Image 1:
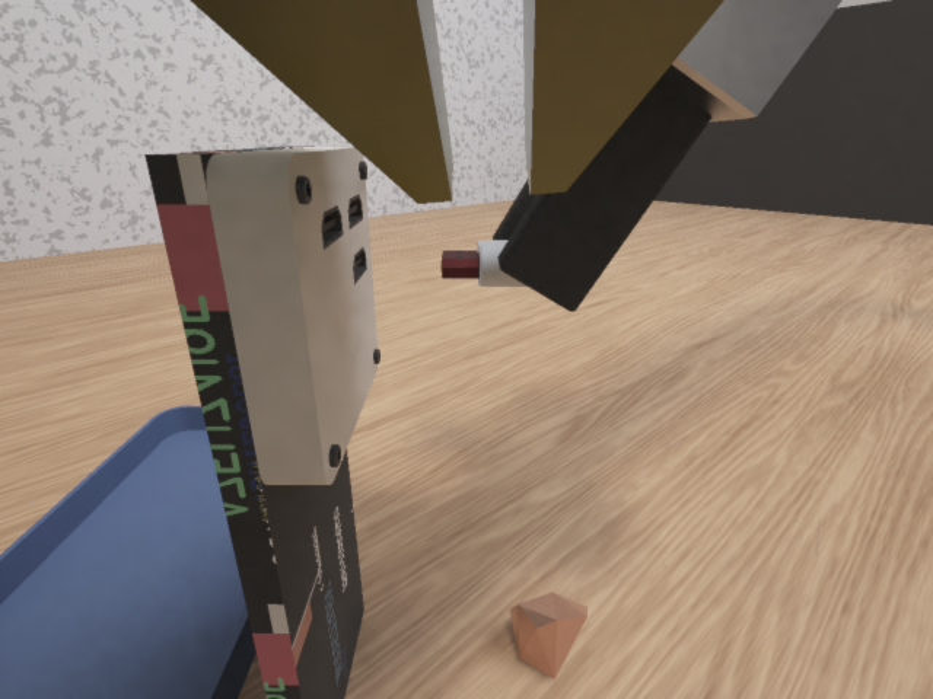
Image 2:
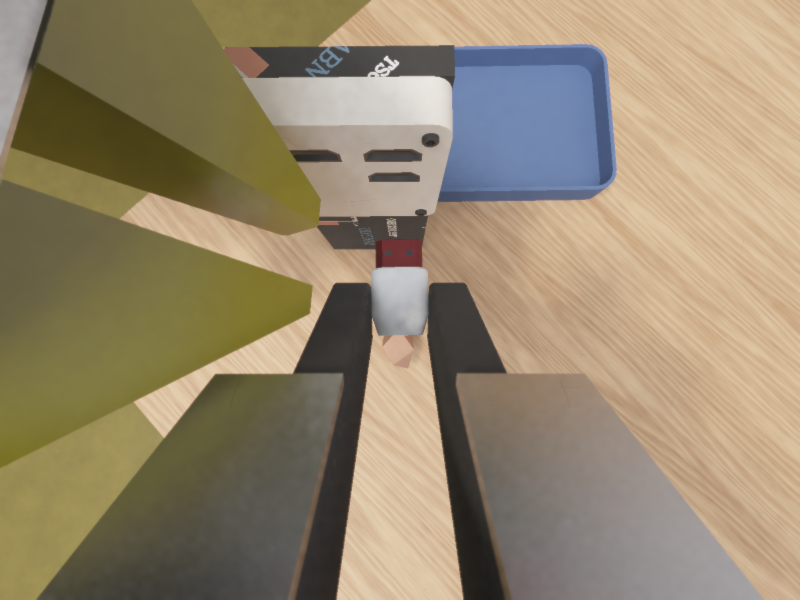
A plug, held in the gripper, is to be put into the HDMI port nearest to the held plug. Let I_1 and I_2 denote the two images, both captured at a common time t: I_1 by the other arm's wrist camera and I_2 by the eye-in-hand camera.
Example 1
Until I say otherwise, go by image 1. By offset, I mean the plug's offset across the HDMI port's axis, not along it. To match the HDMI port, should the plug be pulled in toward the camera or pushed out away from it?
Pulled in
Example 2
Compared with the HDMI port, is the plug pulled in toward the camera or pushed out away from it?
Pushed out
